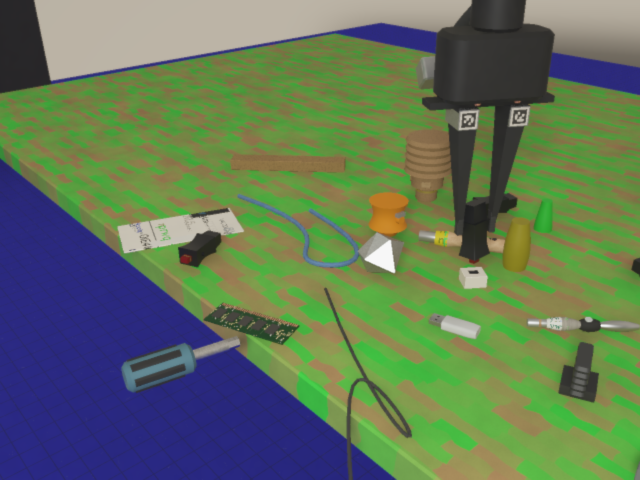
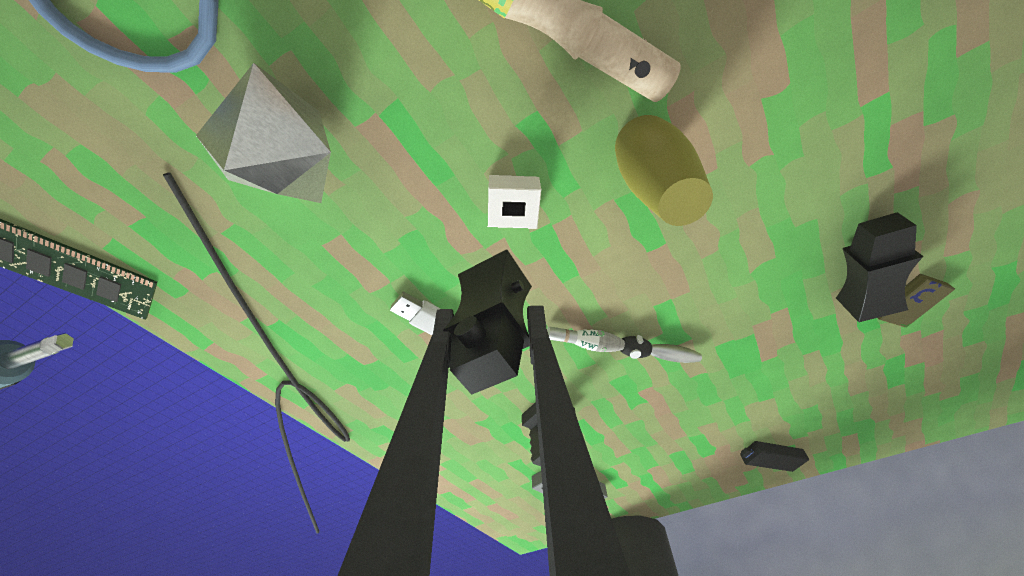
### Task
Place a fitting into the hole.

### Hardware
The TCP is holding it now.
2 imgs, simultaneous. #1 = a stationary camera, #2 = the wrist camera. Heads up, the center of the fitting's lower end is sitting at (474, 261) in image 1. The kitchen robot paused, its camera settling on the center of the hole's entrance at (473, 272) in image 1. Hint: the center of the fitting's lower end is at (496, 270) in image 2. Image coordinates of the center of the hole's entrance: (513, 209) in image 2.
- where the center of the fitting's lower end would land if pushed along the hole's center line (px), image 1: (472, 281)
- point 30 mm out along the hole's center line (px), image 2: (516, 249)
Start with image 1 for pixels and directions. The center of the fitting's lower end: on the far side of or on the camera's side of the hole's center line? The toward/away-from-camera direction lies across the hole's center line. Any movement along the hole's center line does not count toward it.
camera's side
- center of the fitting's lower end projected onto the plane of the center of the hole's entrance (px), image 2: (496, 241)
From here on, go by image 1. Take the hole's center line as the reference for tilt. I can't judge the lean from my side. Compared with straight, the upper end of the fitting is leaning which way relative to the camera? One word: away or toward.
away
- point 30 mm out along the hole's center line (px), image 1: (476, 244)
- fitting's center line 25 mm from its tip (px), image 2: (491, 306)
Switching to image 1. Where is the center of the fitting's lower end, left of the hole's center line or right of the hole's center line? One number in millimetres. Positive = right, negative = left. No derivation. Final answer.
-0.5
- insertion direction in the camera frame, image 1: [0.01, 0.88, 0.47]
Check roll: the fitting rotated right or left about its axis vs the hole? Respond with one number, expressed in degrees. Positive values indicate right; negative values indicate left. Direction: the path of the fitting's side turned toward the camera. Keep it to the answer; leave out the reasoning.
+34
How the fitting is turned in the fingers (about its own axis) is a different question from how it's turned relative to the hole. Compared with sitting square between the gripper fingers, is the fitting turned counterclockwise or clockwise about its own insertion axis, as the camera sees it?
Counterclockwise
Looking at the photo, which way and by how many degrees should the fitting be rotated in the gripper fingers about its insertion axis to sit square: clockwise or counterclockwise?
clockwise, 29°
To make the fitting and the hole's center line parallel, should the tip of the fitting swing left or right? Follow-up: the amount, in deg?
6° left
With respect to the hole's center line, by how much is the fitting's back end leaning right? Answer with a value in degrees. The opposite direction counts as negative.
-6
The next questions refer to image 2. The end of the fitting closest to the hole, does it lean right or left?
It leans right.
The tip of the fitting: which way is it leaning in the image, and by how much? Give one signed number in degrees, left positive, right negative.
-3°
